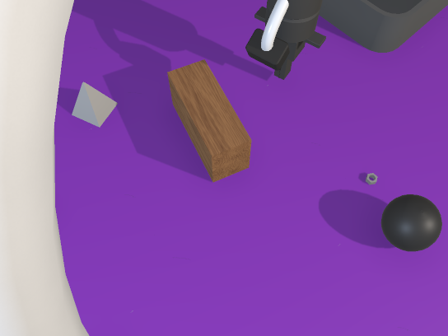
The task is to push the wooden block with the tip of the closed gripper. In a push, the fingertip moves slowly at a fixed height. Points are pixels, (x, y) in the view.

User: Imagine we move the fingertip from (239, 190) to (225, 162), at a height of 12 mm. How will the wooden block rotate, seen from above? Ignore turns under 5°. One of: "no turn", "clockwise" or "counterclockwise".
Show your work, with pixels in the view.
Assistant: In the view, it goes mostly up.
The center of mass is at (208, 120). Projected to the push's height, it's at (209, 129).
The push's line passes through the center of mass.
Pushing up, through the center of mass, slides it with almost no turn.
Answer: no turn
